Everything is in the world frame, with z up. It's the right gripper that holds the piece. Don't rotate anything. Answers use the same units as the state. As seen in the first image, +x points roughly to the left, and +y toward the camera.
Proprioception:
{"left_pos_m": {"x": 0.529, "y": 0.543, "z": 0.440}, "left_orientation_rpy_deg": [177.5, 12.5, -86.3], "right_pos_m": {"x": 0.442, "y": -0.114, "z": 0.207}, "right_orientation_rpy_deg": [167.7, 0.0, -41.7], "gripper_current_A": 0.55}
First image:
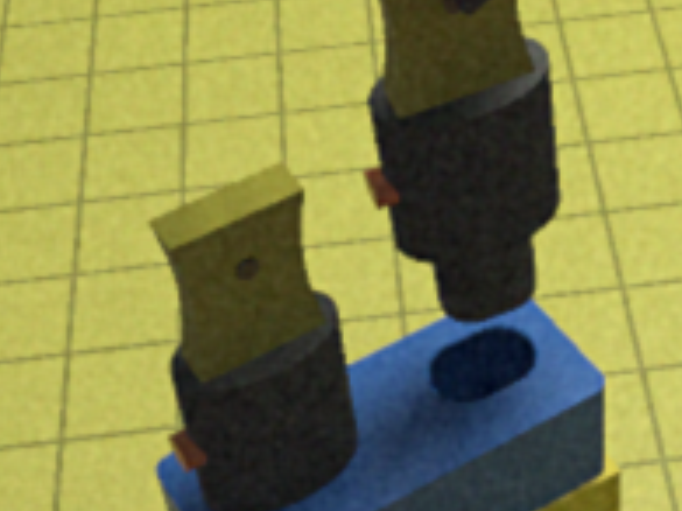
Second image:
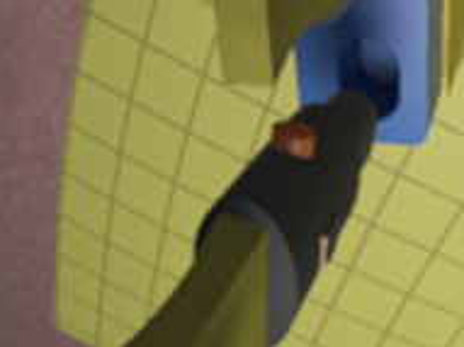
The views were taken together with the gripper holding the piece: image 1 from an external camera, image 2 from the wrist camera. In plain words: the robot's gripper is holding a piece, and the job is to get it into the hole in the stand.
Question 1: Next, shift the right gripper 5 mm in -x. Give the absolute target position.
{"x": 0.437, "y": -0.114, "z": 0.207}
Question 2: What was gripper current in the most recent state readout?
0.55 A
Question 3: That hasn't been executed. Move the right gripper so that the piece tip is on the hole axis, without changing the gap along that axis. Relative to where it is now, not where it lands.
{"x": 0.003, "y": 0.002, "z": 0.000}
